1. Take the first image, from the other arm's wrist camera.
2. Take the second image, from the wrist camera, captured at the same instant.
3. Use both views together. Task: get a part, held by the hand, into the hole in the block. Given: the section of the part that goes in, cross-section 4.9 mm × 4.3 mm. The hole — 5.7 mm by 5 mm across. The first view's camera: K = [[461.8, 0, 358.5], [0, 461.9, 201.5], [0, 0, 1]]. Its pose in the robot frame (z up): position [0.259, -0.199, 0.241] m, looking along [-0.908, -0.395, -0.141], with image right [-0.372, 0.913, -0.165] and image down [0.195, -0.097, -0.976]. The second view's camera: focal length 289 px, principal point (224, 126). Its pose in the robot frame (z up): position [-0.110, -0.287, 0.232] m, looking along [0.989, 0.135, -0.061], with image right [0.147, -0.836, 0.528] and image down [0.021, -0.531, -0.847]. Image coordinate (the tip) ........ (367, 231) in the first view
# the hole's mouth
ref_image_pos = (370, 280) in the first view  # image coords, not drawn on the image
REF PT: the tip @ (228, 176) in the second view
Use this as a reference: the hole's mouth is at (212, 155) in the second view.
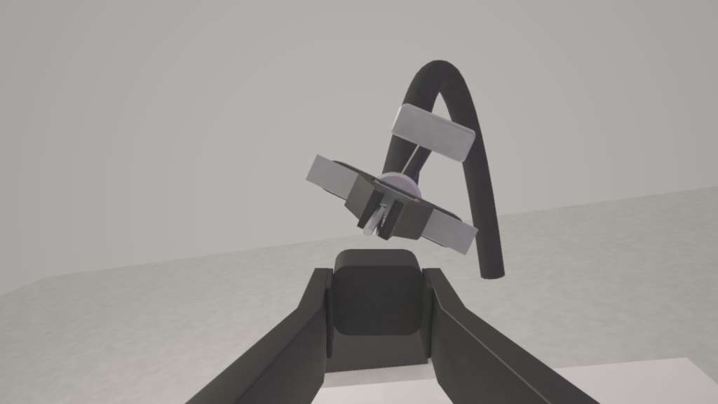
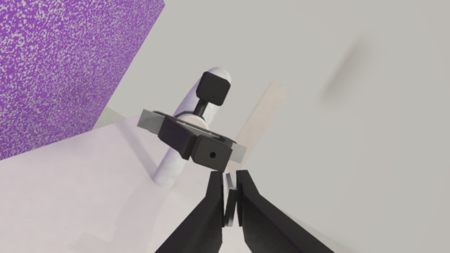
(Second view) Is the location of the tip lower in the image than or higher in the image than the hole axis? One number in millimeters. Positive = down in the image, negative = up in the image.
1.4
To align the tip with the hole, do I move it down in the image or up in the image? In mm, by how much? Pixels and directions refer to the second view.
Up, 1.4 mm
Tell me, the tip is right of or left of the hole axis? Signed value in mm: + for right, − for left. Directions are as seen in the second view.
-0.6
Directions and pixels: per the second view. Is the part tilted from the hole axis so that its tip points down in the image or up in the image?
Down
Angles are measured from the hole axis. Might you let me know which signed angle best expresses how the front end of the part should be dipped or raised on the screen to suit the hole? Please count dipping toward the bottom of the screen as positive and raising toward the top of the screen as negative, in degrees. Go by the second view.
-4.7°
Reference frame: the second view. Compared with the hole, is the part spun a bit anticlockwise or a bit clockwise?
anticlockwise
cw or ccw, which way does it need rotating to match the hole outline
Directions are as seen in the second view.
cw
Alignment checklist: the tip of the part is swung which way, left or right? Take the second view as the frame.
right
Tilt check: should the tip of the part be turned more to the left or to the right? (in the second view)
left
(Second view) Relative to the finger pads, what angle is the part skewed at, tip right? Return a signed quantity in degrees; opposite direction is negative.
0.0
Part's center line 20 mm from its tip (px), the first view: (374, 220)
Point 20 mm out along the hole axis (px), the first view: (369, 259)
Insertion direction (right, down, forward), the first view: [0.00, 0.23, -0.97]
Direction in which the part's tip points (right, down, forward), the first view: [-0.20, 0.23, -0.95]
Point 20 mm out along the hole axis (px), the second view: (217, 160)
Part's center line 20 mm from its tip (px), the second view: (230, 183)
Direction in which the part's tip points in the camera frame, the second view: [-0.03, -0.02, 1.00]
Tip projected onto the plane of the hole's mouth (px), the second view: (212, 156)
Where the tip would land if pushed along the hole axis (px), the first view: (370, 284)
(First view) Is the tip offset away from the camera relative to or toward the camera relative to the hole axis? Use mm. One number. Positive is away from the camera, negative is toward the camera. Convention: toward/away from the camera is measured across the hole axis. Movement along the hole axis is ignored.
1.5
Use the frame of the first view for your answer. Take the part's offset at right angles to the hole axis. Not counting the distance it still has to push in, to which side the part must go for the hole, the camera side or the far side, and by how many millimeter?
To the camera side, 1.5 mm.
